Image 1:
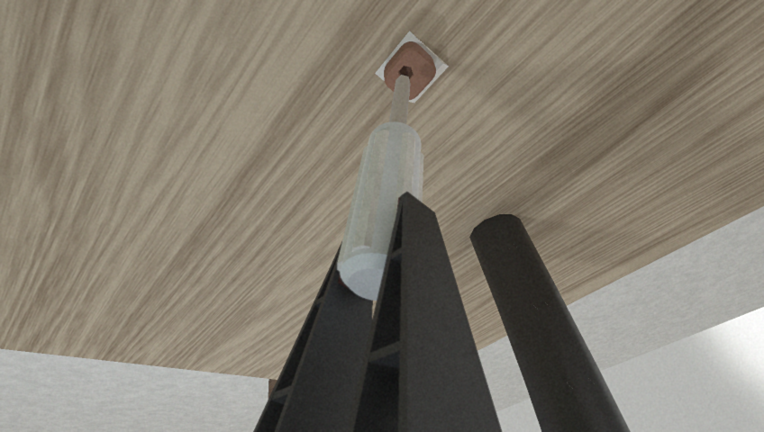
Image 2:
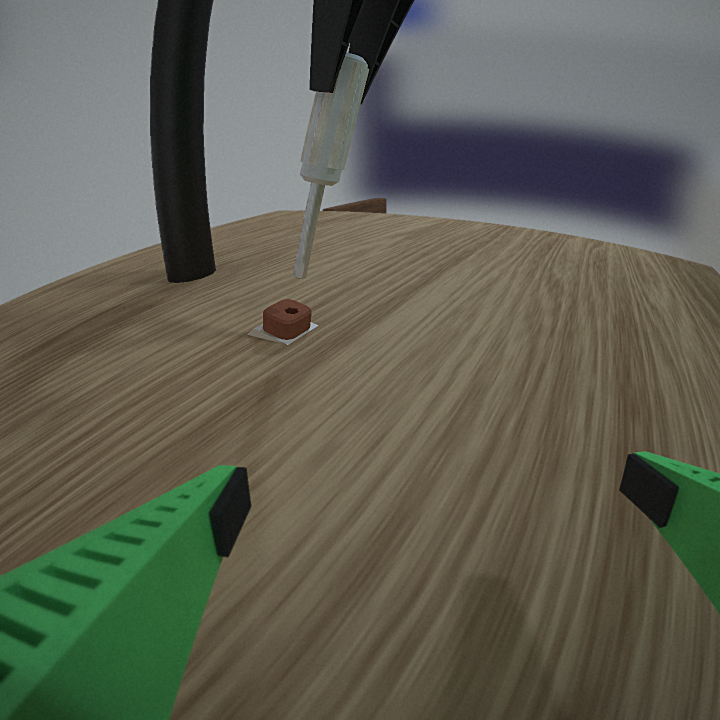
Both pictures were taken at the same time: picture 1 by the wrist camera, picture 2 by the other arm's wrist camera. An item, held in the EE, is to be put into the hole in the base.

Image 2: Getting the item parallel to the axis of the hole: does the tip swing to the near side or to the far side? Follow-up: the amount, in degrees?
5° to the far side

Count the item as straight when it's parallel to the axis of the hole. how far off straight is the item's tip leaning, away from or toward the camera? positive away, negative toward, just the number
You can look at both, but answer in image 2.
-5°

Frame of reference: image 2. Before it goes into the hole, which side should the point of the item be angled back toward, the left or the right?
It should be angled back toward the right.

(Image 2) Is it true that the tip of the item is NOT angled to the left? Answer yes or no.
no

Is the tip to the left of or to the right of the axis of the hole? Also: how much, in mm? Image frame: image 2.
3.2 mm right

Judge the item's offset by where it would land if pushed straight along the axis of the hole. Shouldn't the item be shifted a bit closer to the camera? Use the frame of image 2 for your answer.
No

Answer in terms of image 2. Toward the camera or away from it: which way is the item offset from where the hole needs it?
Toward
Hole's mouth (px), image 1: (405, 73)
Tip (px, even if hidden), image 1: (403, 81)
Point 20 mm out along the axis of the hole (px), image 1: (407, 85)
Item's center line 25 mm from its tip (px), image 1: (400, 104)
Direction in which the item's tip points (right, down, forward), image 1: [0.10, -0.72, 0.69]
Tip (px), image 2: (299, 277)
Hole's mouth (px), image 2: (291, 310)
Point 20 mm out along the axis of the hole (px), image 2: (293, 281)
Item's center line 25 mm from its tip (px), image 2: (307, 236)
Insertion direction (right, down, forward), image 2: [-0.15, 0.81, 0.56]
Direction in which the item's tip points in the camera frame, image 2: [-0.23, 0.85, 0.47]
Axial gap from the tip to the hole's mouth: 25.3 mm
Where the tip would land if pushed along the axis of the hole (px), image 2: (296, 314)
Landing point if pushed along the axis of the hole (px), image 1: (401, 65)

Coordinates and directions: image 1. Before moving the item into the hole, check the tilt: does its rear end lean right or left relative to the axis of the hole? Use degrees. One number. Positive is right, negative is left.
-6

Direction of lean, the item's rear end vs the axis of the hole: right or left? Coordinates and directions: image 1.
Left
